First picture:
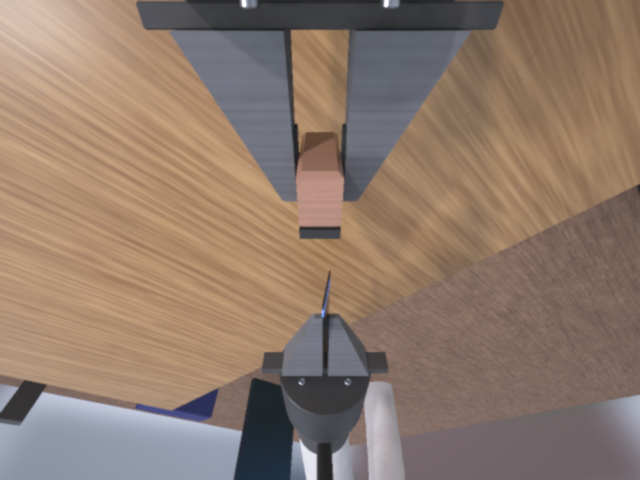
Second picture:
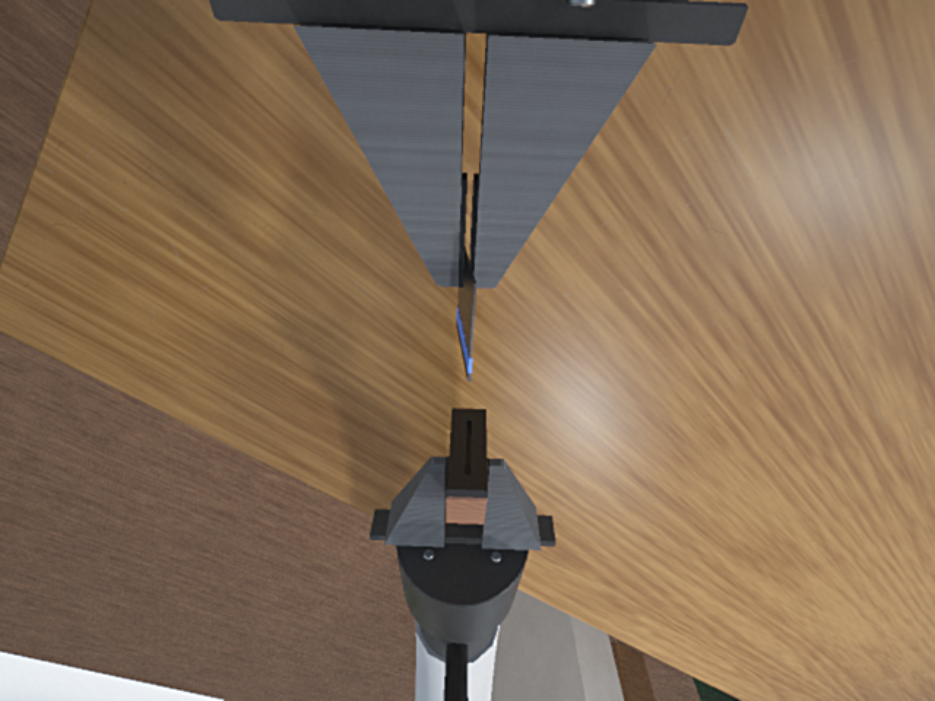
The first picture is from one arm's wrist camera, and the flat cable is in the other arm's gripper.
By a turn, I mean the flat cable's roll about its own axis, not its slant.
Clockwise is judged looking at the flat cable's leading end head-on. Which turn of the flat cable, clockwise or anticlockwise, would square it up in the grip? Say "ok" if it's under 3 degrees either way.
anticlockwise
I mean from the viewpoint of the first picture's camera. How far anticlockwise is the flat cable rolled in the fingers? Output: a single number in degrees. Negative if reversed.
-10
